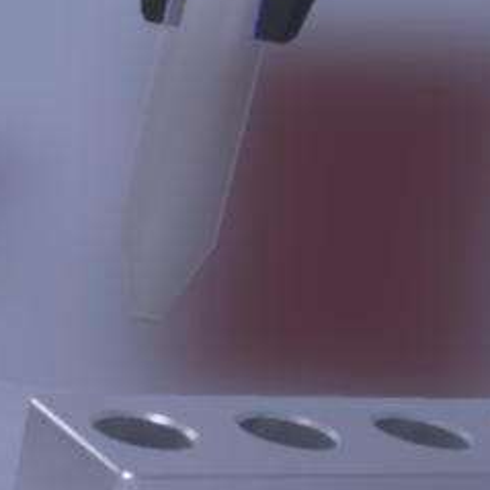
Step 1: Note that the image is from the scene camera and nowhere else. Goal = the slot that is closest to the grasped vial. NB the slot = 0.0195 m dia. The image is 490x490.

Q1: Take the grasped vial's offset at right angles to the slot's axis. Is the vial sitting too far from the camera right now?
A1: No
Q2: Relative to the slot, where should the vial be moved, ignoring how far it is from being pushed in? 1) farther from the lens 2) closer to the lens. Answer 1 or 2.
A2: 1
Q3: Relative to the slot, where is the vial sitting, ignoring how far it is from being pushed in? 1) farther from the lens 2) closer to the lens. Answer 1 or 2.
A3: 2
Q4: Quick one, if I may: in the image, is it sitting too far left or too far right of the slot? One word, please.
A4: left
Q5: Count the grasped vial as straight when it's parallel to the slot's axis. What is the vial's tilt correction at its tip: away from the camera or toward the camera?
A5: The tip needs 4.2° away from the camera.
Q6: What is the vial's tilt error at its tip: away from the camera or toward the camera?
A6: The tip is off by 4.2° toward the camera.
